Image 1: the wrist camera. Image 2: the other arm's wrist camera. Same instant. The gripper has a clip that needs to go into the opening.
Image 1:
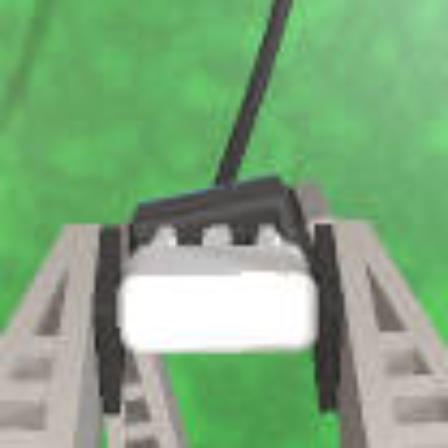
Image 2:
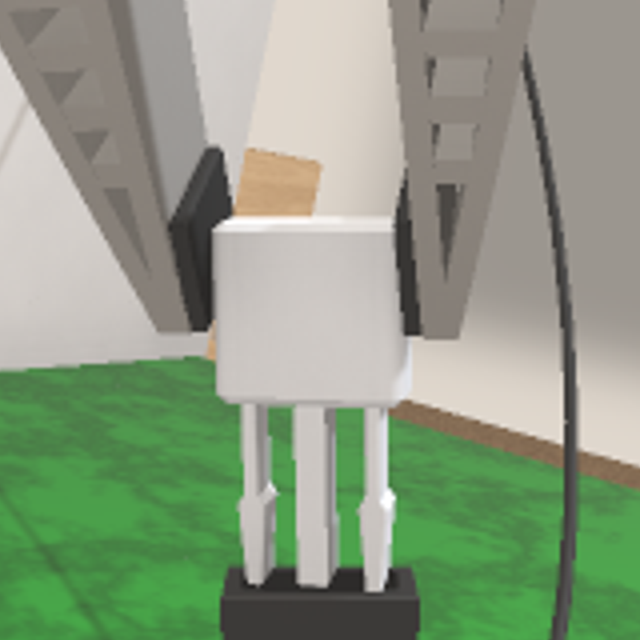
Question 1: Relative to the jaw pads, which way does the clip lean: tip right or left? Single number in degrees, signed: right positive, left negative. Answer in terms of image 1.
0.0
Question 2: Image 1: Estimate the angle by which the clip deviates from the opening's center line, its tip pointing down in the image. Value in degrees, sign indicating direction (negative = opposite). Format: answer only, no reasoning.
-2.1
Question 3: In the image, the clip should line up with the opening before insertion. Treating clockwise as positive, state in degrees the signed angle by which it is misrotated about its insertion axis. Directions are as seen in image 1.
+11.7°
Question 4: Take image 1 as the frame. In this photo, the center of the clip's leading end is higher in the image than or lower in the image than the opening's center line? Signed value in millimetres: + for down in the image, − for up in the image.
0
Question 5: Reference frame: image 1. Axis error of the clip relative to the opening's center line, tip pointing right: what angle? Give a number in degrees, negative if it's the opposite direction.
0.7
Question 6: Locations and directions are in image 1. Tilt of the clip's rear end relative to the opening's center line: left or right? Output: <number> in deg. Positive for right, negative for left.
-0.7
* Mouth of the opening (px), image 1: (217, 243)
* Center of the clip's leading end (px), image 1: (216, 247)
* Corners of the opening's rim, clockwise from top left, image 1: (146, 233), (276, 205), (287, 253), (158, 281)
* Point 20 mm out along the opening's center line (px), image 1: (219, 265)
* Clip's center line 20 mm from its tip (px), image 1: (217, 274)
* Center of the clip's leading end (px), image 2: (318, 579)
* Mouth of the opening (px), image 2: (320, 580)
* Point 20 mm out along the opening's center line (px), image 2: (320, 419)
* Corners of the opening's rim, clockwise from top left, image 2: (242, 570), (397, 570), (401, 590), (238, 590)
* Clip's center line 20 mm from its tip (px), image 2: (315, 418)
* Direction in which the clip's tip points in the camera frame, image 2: [0.02, 0.99, 0.10]
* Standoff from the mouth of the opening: 0 mm
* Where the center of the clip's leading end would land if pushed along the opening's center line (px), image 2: (318, 581)
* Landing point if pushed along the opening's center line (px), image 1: (216, 246)
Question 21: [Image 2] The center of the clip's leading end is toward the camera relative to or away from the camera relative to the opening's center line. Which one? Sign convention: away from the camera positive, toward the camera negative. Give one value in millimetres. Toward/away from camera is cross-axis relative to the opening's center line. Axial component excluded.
0
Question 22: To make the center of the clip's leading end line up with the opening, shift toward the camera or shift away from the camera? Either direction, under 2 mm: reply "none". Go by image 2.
none
